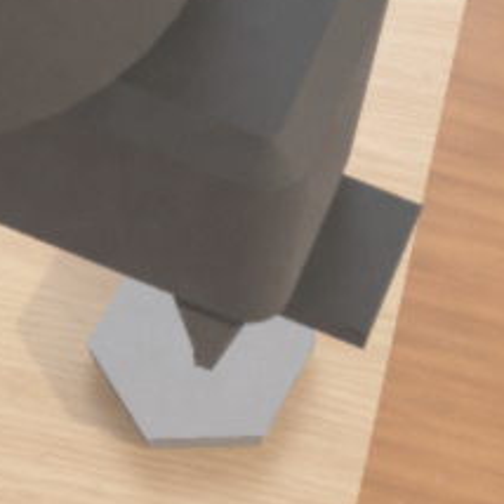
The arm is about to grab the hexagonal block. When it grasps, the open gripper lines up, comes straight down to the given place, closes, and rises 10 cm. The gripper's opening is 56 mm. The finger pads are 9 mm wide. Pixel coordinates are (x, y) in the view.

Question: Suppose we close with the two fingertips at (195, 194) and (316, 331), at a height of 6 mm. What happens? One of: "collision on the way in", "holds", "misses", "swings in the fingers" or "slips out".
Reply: collision on the way in
